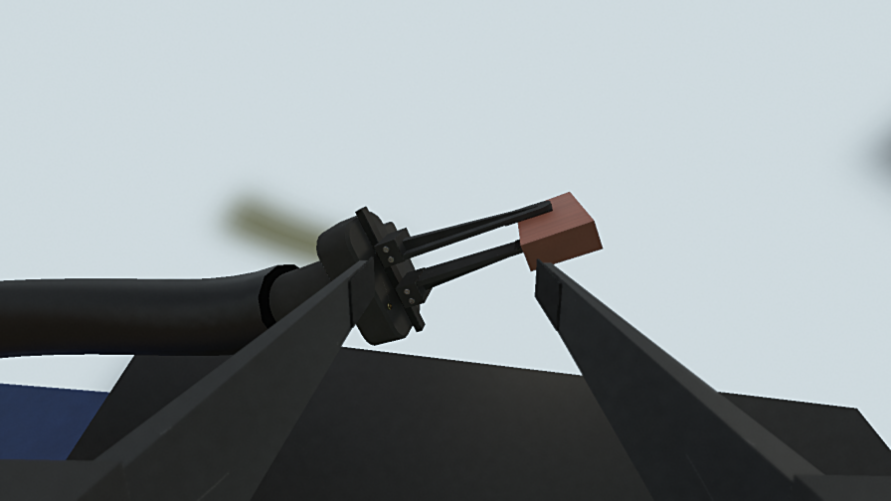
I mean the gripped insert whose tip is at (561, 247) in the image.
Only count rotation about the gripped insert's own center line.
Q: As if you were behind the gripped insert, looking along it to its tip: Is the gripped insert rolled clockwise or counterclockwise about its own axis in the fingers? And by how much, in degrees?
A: 0.0°
